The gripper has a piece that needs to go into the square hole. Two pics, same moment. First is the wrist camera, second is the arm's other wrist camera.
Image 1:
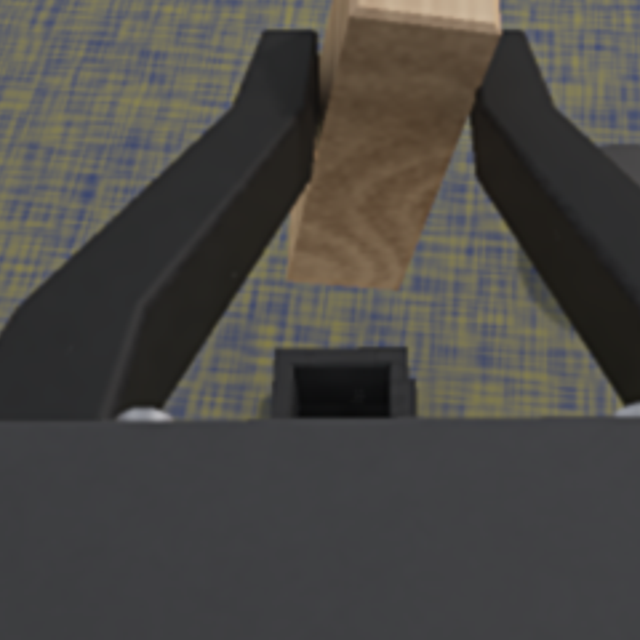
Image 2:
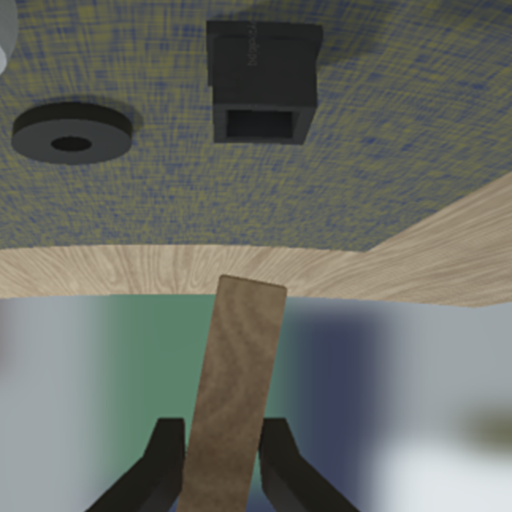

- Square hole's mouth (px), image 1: [339, 411]
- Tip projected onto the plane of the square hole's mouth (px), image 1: [351, 347]

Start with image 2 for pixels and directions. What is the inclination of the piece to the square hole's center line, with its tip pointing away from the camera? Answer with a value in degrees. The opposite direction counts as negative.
0
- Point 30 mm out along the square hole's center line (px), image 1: [333, 346]
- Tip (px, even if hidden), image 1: [343, 239]
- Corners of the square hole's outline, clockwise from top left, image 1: [293, 365], [389, 364], [388, 459], [287, 460]
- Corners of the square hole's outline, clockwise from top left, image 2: [227, 110], [300, 113], [292, 140], [226, 138]
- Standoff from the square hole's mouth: 44.4 mm
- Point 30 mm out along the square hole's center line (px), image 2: [262, 225]

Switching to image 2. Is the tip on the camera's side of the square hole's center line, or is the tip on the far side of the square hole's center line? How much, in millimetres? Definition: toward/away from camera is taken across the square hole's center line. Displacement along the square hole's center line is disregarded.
Far side, 13.5 mm

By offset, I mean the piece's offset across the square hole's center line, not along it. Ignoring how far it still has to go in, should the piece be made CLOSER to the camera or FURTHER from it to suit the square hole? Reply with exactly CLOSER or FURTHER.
CLOSER

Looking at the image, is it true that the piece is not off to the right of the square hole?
Yes

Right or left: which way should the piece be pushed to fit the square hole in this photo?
It should be pushed to the right.
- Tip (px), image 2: [252, 284]
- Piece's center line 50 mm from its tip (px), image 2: [220, 452]

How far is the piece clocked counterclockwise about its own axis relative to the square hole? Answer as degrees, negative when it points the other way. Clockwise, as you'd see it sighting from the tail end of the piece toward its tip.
0
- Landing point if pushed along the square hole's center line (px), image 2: [252, 143]
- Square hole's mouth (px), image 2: [261, 126]
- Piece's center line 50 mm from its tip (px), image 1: [396, 64]

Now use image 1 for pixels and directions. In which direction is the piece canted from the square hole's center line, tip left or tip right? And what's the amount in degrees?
Left, 11 deg

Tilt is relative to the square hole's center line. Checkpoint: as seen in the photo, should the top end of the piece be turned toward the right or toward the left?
left
